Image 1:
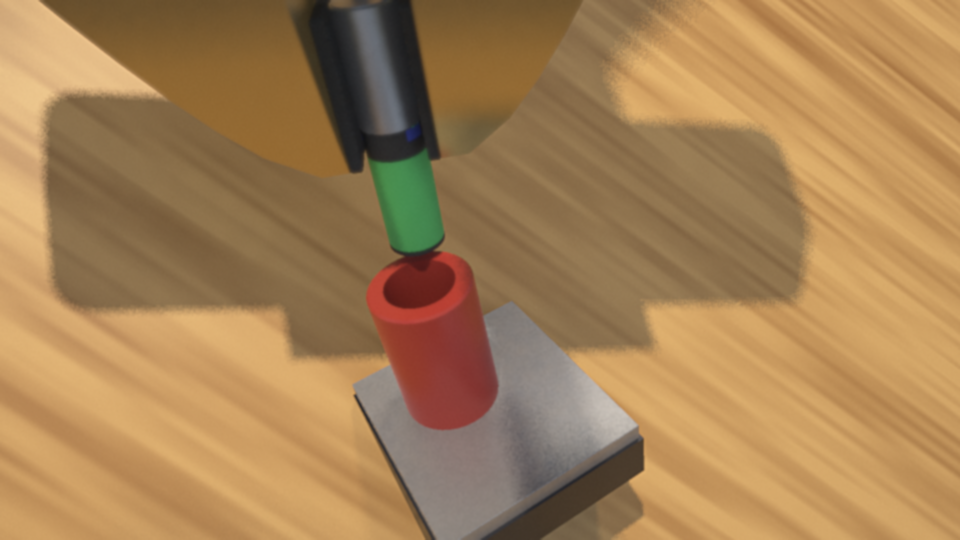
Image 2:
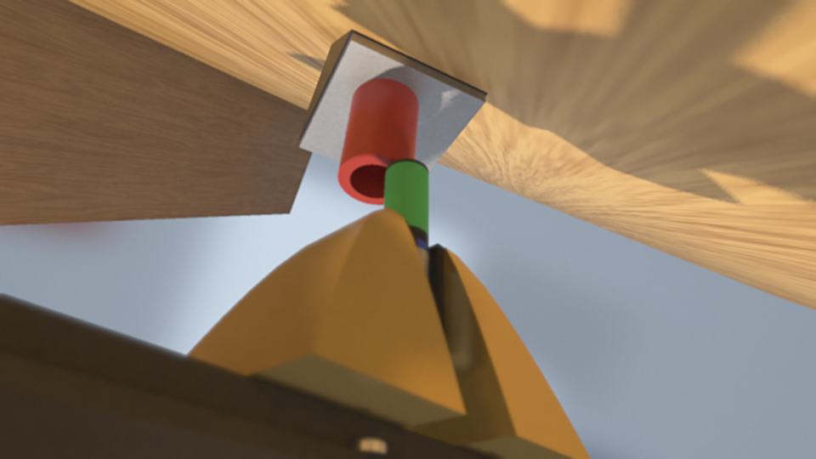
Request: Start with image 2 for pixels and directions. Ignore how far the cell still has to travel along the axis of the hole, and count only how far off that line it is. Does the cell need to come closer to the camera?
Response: No.
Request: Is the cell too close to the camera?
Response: Yes.
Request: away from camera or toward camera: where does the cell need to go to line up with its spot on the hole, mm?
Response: away from camera, 7.2 mm
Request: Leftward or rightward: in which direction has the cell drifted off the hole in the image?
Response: Rightward
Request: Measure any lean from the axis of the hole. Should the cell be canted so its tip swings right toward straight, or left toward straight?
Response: Right
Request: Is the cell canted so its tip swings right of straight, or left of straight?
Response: Left
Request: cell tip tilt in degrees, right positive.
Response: -2.4
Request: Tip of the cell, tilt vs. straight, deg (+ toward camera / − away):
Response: 1.6°
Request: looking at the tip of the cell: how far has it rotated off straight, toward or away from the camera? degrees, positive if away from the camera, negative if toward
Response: -1.6°
